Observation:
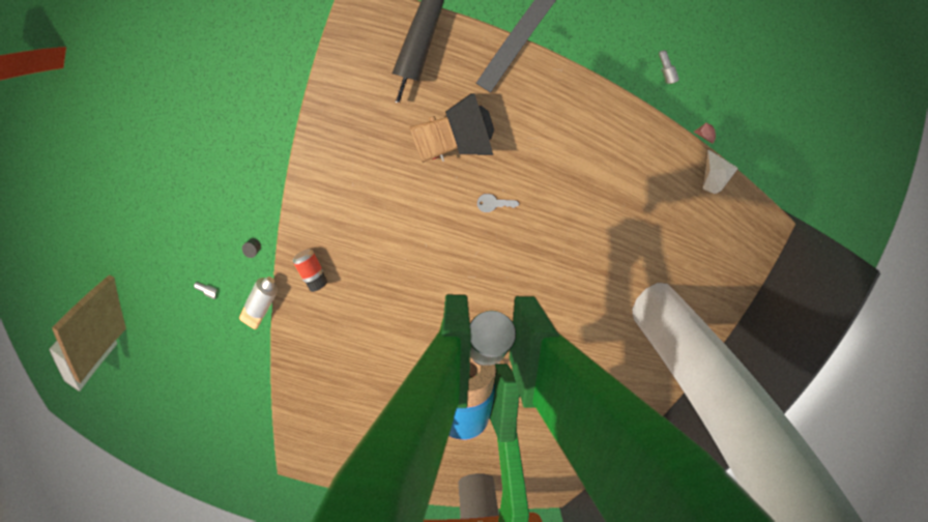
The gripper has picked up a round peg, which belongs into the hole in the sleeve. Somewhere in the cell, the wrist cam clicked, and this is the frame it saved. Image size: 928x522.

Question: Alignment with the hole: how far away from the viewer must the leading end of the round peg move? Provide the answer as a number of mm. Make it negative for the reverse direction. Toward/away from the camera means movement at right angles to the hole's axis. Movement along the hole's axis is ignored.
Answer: 0.1

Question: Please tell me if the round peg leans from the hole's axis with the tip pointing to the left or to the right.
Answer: left

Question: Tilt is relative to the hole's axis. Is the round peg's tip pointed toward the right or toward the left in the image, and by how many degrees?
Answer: Toward the left, 3°

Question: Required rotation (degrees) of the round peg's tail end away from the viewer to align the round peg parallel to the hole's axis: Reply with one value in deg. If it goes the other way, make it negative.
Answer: 27
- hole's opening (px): (466, 367)
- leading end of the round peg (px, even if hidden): (482, 354)
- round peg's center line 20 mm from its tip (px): (487, 343)
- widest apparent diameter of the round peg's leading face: 17 px
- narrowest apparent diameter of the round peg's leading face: 16 px
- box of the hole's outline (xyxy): [454, 358, 478, 377]
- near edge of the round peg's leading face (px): (481, 362)
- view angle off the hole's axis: 37 degrees
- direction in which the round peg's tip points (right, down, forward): [-0.05, 0.45, 0.89]
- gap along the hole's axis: 10.8 mm
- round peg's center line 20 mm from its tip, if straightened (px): (486, 322)
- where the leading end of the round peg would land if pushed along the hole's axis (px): (480, 369)
